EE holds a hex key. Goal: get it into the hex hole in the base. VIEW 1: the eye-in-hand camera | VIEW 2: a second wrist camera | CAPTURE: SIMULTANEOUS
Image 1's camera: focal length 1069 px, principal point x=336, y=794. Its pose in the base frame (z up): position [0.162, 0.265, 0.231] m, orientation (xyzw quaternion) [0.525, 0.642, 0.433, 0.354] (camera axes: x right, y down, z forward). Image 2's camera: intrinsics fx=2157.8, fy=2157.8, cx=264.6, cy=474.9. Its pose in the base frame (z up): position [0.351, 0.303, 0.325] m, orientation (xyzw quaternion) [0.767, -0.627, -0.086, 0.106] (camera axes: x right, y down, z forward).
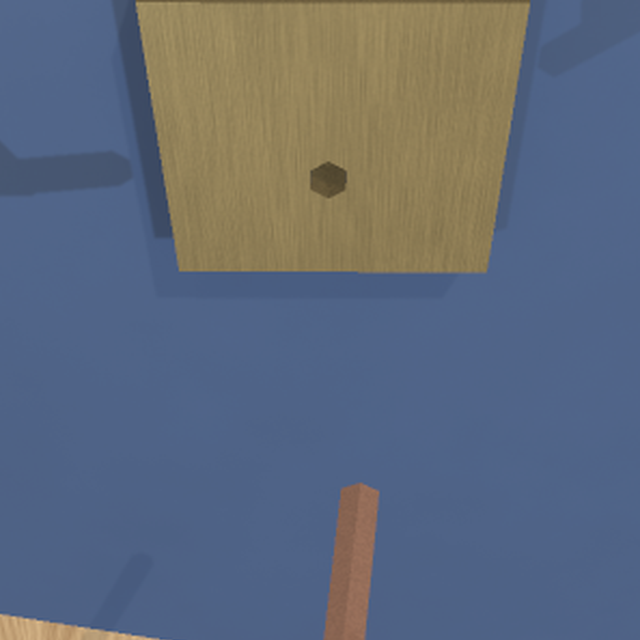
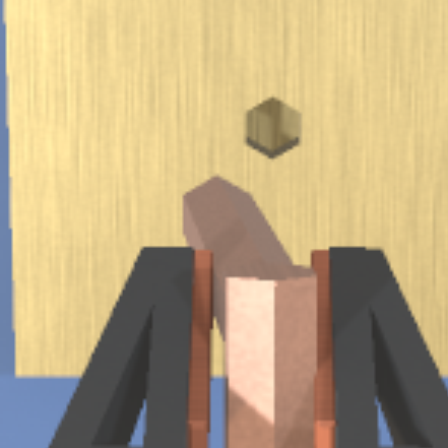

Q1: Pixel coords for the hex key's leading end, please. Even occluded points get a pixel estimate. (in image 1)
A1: x=360, y=494
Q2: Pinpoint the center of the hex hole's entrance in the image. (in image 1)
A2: x=328, y=180
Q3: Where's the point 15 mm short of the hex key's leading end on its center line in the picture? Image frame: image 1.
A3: x=352, y=564
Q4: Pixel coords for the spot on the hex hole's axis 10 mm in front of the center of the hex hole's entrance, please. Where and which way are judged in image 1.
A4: x=328, y=215
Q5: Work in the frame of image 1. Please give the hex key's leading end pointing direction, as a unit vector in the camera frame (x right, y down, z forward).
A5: [0.10, -0.92, 0.37]
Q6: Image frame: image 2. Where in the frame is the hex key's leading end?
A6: x=216, y=213
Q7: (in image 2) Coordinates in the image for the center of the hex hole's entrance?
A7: x=272, y=128
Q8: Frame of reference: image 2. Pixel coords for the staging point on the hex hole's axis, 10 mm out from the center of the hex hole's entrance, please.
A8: x=272, y=136
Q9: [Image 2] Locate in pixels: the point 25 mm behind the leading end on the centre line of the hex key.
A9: x=237, y=255
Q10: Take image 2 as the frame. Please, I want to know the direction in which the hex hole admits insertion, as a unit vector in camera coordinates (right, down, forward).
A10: [0.00, -0.27, 0.96]
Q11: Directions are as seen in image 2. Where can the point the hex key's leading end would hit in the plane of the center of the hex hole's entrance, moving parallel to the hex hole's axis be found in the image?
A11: x=228, y=124
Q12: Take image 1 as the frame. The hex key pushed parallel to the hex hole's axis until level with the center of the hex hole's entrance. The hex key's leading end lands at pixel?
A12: x=357, y=182
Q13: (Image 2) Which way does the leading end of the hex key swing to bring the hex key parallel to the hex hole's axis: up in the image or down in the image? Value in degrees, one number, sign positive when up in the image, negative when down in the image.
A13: 0
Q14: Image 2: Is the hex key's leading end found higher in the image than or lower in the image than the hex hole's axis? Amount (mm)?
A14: 0.5 mm higher
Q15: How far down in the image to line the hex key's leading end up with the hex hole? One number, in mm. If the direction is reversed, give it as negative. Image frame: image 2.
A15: 0.5
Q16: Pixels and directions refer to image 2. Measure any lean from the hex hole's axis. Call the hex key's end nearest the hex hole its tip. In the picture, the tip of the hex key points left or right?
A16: left
